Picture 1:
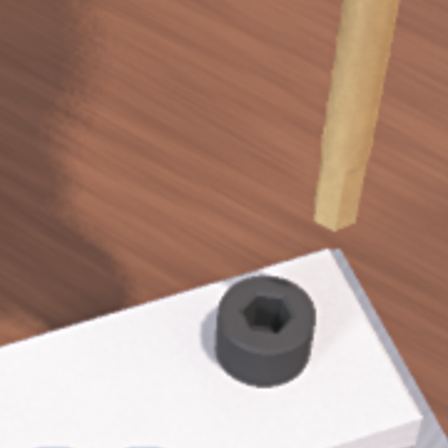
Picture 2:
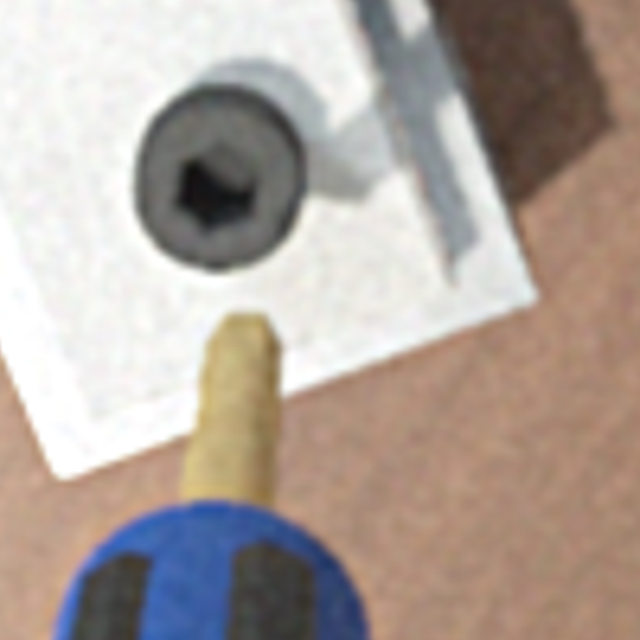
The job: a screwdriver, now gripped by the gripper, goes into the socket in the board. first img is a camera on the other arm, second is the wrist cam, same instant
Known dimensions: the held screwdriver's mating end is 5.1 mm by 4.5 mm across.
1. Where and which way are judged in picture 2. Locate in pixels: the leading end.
(244, 344)
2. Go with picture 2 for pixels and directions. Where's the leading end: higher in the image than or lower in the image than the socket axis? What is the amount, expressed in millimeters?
6.3 mm lower
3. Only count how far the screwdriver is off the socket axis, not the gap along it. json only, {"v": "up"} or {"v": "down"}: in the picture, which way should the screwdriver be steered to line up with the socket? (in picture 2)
{"v": "up"}
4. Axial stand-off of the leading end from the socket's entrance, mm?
14.7 mm
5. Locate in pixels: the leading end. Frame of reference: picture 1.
(334, 214)
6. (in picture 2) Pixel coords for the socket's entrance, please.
(217, 190)
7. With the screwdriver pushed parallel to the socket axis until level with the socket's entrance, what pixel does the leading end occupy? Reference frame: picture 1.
(320, 298)
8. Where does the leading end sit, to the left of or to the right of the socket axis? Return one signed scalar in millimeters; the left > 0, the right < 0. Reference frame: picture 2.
-2.1
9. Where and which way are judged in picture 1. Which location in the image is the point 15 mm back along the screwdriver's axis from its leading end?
(351, 117)
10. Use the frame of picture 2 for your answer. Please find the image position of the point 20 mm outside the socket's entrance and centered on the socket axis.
(207, 266)
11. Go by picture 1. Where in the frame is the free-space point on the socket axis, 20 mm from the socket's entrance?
(281, 196)
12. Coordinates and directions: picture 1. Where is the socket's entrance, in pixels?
(267, 312)
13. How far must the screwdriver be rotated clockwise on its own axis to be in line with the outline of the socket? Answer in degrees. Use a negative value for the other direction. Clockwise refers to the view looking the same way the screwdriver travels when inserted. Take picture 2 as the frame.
-24
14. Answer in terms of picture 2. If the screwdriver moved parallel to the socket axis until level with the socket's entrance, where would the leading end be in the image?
(249, 284)
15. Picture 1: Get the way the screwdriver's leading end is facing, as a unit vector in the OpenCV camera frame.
[0.01, 0.50, 0.87]
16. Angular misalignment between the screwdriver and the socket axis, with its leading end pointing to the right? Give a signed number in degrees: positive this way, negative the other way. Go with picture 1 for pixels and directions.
0
